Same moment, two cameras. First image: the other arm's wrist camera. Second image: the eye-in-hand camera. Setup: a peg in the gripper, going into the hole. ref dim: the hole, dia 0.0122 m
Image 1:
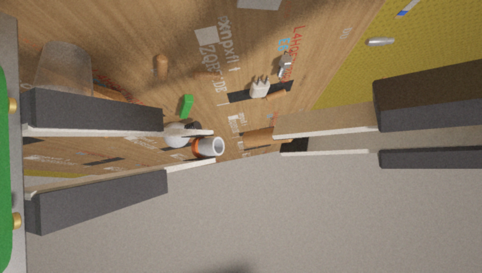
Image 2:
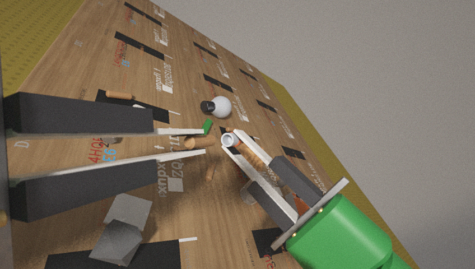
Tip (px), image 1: (244, 139)
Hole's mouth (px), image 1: (219, 145)
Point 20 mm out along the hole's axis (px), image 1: (239, 144)
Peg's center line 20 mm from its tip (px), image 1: (268, 136)
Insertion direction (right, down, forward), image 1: [-0.84, 0.09, 0.53]
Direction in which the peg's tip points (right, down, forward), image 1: [-0.85, 0.11, 0.52]
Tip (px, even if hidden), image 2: (211, 140)
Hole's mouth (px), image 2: (226, 139)
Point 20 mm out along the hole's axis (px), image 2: (218, 140)
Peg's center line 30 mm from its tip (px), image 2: (193, 142)
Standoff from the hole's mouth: 22 mm
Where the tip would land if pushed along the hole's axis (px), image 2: (221, 139)
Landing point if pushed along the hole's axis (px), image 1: (222, 141)
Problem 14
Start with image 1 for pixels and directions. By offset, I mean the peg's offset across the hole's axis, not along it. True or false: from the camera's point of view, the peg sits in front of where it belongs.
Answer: False
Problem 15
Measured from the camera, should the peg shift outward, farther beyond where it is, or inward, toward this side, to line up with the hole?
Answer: Inward
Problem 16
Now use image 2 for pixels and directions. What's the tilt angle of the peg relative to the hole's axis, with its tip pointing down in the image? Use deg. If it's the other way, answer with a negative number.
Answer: -0.5
